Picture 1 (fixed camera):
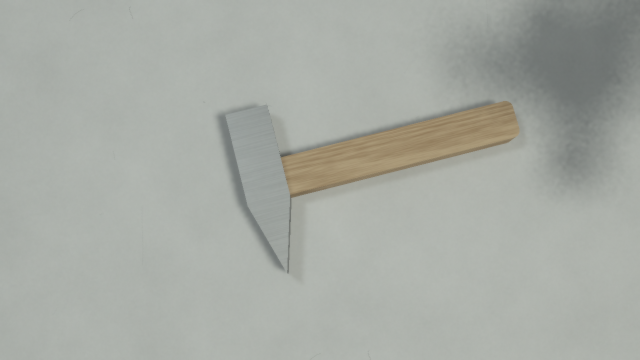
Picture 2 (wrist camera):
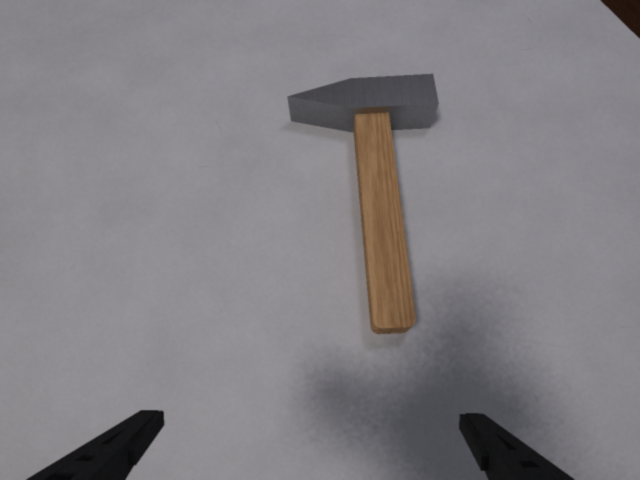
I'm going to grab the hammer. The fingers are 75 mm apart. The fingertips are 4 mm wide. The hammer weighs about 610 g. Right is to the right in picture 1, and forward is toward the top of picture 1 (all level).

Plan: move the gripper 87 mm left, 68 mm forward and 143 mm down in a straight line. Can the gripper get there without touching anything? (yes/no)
no
